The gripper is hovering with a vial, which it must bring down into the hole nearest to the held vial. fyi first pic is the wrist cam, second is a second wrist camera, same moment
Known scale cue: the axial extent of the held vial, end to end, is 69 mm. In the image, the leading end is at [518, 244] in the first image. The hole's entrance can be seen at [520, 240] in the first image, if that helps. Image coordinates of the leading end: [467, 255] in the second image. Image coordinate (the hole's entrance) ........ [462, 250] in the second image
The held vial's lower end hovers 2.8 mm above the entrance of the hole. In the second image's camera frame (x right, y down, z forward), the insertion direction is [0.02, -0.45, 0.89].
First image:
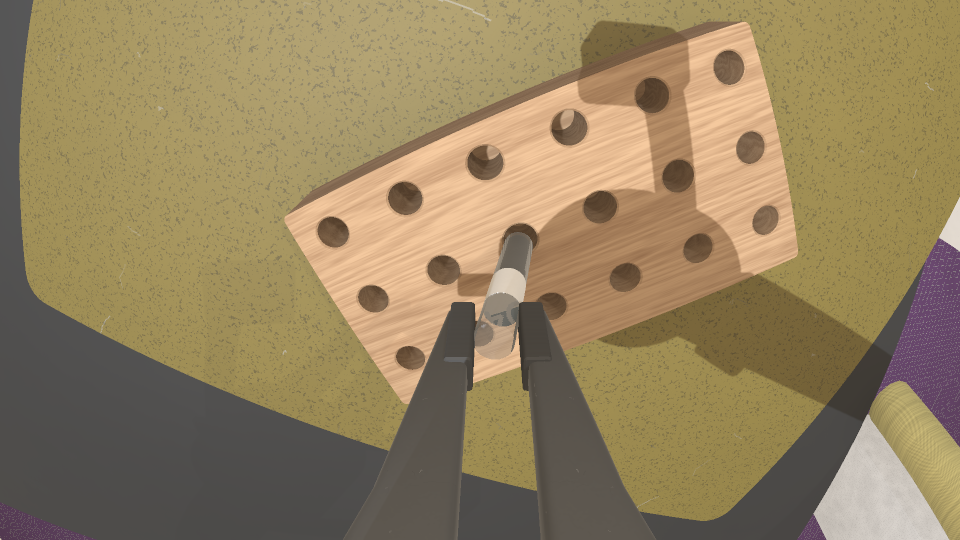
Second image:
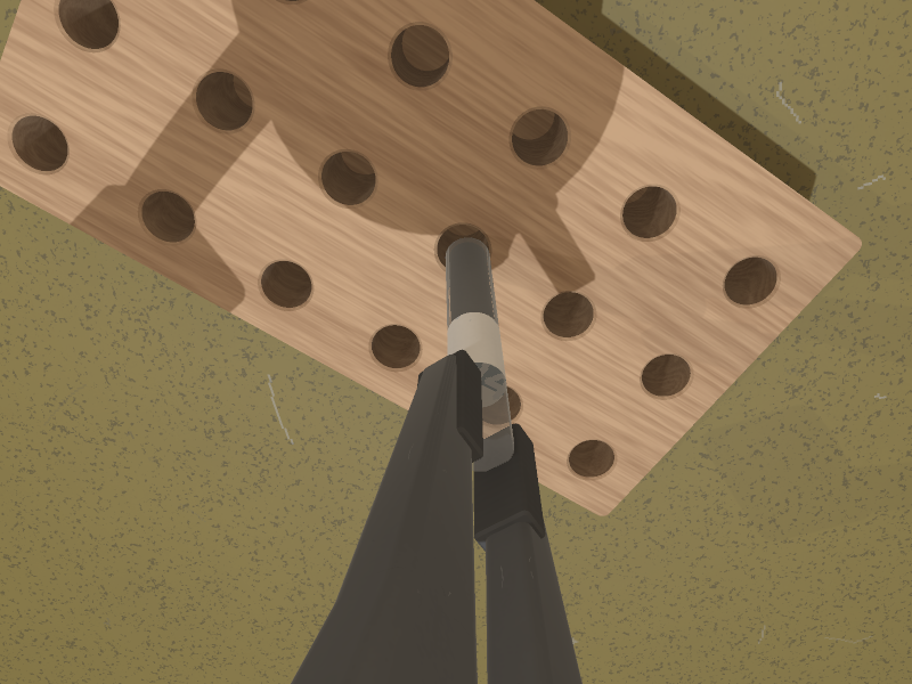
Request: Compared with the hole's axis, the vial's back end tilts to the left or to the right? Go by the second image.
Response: right
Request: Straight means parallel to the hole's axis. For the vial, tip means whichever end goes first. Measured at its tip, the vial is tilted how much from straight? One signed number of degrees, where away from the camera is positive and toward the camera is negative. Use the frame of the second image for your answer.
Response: -8°
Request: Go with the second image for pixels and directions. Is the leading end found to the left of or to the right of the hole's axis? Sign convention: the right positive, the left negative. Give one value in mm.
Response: 1.2
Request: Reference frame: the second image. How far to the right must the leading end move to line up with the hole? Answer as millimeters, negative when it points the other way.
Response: -1.2
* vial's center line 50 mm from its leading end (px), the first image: [502, 306]
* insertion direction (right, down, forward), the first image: [0.02, -0.45, 0.89]
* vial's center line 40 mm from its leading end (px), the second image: [474, 349]
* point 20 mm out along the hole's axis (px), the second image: [462, 280]
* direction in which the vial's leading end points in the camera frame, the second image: [-0.02, -0.57, 0.82]
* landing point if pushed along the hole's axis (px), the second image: [467, 251]
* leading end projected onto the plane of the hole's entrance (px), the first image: [518, 241]
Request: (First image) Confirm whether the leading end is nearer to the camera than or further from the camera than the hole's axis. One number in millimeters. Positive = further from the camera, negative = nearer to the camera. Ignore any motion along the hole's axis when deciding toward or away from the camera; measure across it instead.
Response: 0.7
